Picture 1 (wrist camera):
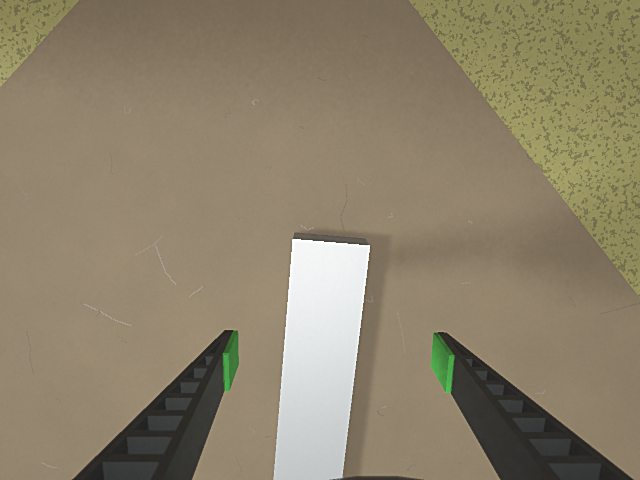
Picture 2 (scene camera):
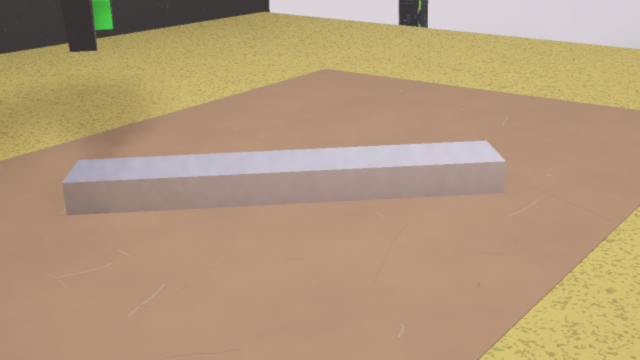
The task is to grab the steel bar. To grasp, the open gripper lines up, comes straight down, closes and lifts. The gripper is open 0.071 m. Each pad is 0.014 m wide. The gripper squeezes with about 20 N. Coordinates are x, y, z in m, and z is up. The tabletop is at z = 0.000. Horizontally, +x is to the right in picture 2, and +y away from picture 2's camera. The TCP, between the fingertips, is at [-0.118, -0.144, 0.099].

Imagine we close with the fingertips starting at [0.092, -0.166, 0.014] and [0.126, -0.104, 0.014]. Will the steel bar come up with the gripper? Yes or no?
No
